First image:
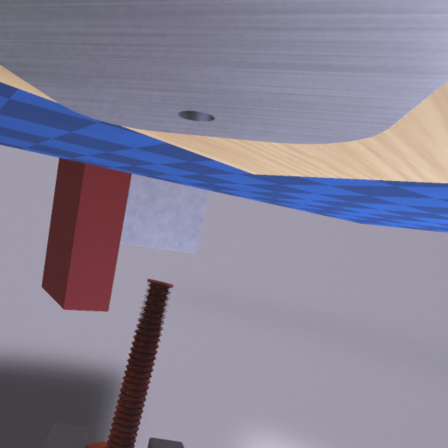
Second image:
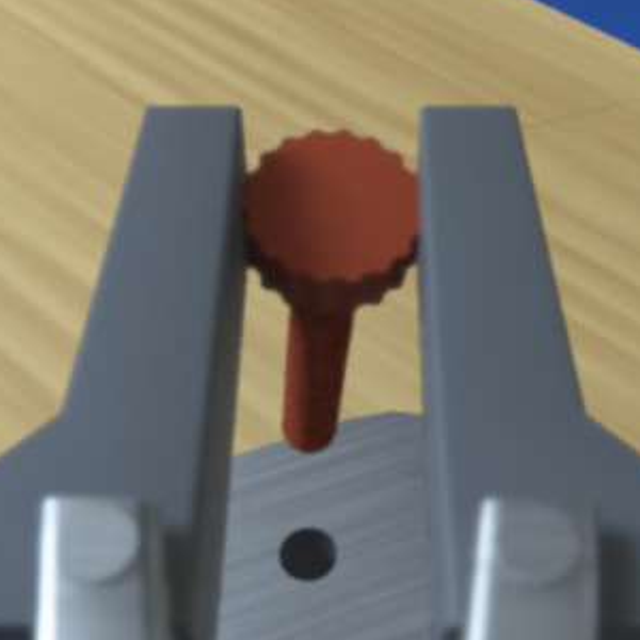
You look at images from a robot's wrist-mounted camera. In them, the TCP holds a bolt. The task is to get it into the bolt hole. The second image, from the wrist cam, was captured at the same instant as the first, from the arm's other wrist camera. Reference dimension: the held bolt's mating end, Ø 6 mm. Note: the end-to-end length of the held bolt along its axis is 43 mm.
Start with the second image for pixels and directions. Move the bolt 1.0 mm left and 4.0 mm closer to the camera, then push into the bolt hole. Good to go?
Not yet. That move goes the wrong way. Tilt the bolt's back end 4° left and 10° farther from the camera, pivoting on its tip. Shift the bolt 1.0 mm left and 4.0 mm farther from the camera. Then push it straight in.

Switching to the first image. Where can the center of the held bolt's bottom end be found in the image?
(160, 281)

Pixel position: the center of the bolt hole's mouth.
(196, 116)

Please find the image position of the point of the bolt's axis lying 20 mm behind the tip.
(137, 374)

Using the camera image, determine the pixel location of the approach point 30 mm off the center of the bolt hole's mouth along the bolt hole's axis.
(168, 260)

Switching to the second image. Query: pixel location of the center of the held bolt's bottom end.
(309, 428)

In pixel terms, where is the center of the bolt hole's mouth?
(308, 554)

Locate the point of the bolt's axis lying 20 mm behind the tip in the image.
(318, 341)

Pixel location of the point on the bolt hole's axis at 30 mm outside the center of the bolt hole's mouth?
(299, 421)

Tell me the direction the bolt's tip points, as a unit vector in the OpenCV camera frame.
[-0.08, 0.55, 0.83]

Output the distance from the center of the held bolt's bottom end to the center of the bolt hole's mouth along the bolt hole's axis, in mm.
34.3

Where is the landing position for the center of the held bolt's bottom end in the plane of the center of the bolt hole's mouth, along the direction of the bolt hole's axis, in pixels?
(317, 582)

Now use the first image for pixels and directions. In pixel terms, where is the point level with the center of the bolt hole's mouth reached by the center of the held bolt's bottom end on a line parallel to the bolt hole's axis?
(193, 110)

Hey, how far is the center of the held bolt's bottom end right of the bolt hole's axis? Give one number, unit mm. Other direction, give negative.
-0.6

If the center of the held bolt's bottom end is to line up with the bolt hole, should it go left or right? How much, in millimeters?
0.6 mm right
